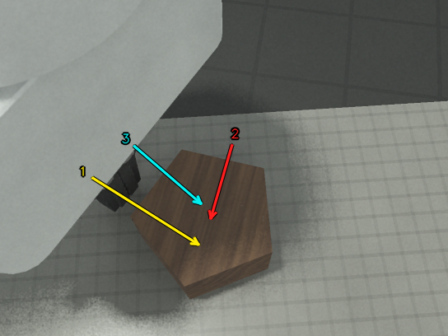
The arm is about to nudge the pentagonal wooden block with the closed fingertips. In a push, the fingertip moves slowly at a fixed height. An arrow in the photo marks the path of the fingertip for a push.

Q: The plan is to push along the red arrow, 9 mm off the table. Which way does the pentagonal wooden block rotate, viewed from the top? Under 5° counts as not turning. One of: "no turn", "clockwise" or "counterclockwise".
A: no turn

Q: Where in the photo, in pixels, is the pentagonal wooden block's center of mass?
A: (208, 222)

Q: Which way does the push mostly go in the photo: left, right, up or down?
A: down

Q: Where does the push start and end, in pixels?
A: From (232, 145) to (210, 218)
